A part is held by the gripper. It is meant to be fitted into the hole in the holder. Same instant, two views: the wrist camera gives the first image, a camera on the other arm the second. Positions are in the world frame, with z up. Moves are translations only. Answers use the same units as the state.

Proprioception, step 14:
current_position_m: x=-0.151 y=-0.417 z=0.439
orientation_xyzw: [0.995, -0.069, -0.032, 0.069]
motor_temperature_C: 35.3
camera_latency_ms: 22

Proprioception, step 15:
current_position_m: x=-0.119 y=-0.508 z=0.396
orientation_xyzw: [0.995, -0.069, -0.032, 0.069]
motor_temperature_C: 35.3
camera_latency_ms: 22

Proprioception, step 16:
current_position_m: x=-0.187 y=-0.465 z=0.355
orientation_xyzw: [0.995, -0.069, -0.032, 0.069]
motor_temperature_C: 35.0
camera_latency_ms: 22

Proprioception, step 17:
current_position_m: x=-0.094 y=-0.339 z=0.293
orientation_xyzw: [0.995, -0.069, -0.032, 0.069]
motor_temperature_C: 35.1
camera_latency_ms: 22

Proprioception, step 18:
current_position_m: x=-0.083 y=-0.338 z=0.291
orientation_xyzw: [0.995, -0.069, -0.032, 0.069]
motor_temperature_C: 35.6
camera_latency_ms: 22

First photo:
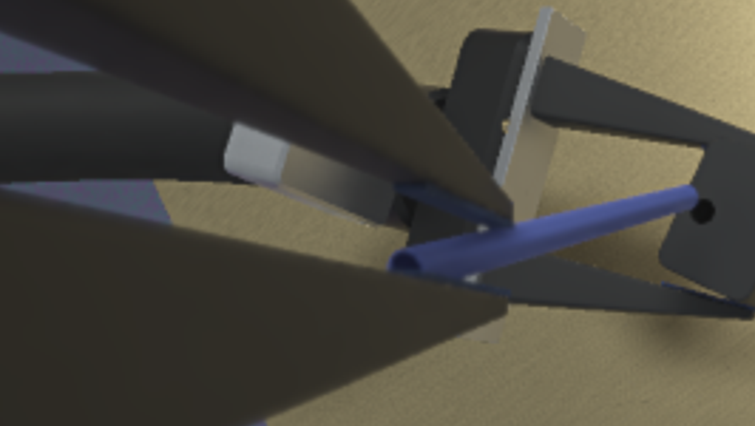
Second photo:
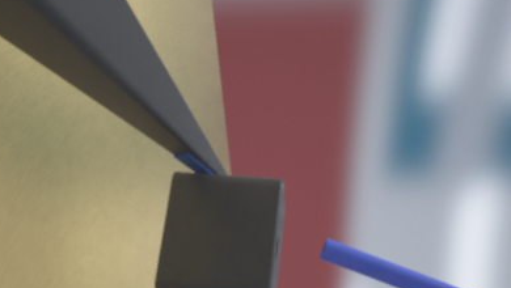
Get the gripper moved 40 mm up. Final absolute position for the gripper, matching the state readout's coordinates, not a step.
x=-0.083 y=-0.338 z=0.331
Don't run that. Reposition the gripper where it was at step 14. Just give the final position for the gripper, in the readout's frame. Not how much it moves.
x=-0.151 y=-0.417 z=0.439
